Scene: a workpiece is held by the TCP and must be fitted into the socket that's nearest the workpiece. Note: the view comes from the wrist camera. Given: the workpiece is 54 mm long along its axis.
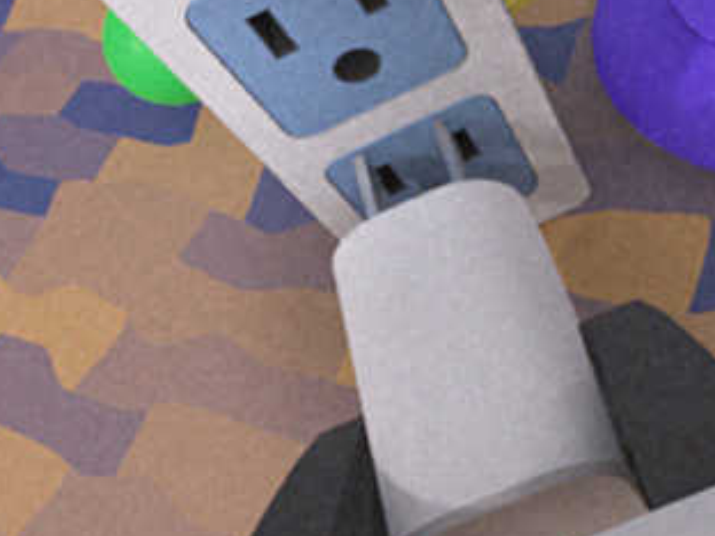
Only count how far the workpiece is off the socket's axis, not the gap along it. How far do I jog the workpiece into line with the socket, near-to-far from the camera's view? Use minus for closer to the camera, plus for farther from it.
+5 mm

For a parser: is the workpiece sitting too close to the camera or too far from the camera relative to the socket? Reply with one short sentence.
It is too close to the camera.

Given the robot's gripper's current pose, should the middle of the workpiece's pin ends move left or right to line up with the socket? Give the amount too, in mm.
Right, 3 mm

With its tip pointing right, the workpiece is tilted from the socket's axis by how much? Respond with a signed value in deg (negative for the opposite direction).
0

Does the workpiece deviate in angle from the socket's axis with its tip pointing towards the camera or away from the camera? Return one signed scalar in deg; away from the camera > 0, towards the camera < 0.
0

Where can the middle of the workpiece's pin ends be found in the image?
[416, 165]

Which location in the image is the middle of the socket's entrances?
[438, 179]

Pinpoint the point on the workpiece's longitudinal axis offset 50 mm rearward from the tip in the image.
[521, 499]

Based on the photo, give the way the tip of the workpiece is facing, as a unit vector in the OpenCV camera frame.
[-0.27, -0.70, 0.66]

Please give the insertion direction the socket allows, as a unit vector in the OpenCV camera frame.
[-0.27, -0.70, 0.66]

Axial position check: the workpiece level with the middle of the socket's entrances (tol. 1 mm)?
Yes

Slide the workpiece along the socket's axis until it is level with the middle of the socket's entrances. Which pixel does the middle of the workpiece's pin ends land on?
[416, 164]

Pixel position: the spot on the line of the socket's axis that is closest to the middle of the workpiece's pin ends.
[438, 180]
